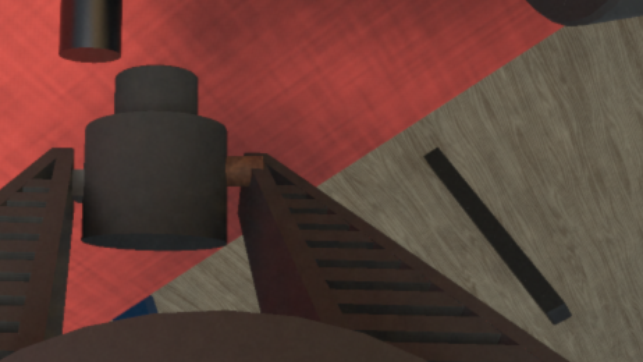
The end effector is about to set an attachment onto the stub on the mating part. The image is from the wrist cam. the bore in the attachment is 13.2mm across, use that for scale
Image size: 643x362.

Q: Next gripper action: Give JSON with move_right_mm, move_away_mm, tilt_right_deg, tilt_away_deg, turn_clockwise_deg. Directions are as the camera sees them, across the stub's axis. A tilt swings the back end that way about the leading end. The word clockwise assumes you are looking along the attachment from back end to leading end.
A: {"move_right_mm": -13.3, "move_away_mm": -6.7, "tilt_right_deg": 0, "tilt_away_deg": 7, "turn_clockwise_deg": 0}
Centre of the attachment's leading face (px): (156, 78)
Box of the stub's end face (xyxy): [58, 47, 121, 62]
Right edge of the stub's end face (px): (121, 56)
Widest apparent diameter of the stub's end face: 63 px
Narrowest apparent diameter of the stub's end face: 15 px
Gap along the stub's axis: 2.8 mm
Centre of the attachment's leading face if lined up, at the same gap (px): (89, 69)
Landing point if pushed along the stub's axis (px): (156, 65)
